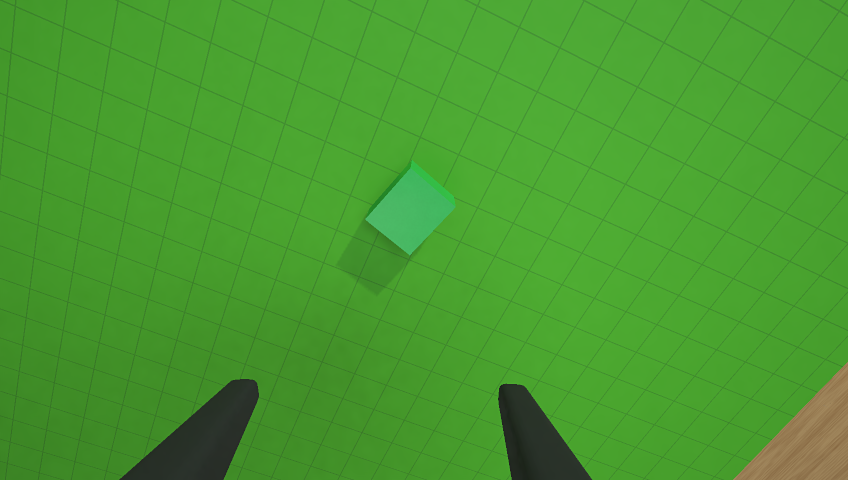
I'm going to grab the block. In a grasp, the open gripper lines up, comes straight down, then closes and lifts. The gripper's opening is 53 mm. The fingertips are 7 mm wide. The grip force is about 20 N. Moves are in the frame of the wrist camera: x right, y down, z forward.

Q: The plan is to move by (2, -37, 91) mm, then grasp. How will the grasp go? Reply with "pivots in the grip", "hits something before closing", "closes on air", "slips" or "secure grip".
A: slips

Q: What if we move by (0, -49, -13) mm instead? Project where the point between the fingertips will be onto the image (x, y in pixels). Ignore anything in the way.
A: (371, 160)

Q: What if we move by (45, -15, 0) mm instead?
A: (583, 324)

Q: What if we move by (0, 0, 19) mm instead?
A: (385, 368)

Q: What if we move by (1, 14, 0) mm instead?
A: (383, 454)

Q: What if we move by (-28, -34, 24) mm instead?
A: (284, 236)
